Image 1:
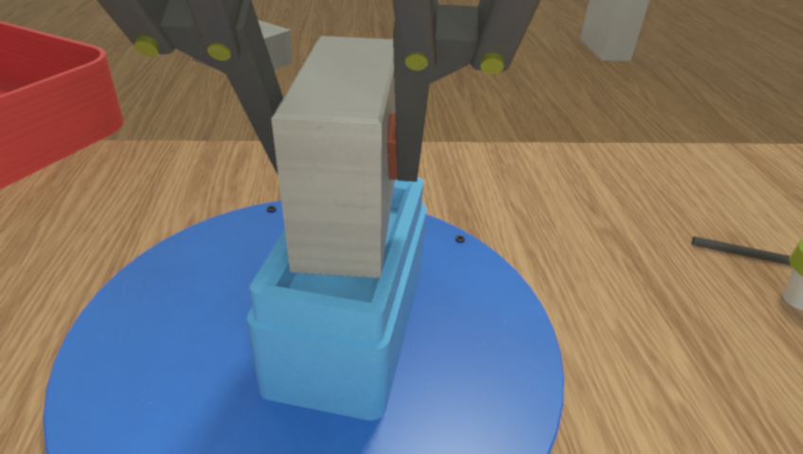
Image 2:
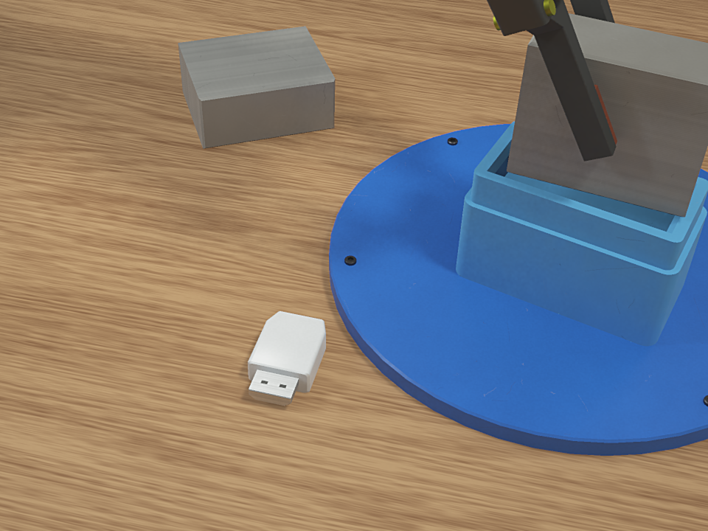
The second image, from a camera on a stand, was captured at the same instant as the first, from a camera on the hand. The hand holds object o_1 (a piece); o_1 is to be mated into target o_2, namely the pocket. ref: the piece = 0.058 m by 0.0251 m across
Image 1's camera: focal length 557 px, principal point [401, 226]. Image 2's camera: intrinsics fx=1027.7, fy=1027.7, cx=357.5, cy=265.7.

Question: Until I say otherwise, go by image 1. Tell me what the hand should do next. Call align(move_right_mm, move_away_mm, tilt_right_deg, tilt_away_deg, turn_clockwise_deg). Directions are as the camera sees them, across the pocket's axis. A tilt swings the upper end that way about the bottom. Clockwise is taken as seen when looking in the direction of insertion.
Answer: align(-0.5, -2.8, 1, -1, 7)

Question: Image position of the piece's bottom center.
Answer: [350, 216]

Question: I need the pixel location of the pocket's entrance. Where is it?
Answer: [348, 226]

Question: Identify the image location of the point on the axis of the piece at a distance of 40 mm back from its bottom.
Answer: [346, 98]

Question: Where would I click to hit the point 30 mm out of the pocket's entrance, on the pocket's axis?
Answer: [348, 142]

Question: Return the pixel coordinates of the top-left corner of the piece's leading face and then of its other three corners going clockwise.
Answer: [329, 170], [393, 173], [377, 277], [294, 272]

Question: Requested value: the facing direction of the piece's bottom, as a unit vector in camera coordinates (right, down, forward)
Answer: [-0.03, 0.81, 0.59]

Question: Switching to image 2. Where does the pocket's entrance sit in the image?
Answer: [591, 177]

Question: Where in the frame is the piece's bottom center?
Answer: [601, 175]

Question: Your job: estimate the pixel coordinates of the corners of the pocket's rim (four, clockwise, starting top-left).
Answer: [524, 131], [689, 184], [667, 228], [494, 169]

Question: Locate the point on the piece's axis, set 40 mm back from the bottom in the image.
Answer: [627, 68]

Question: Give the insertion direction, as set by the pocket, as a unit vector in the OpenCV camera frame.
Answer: [-0.03, 0.74, 0.67]

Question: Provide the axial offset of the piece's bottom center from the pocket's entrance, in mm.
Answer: 1.8 mm

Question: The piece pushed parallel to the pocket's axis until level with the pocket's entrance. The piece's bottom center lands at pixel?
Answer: [600, 179]

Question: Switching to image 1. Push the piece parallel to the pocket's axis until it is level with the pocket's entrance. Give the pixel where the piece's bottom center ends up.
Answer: [350, 221]
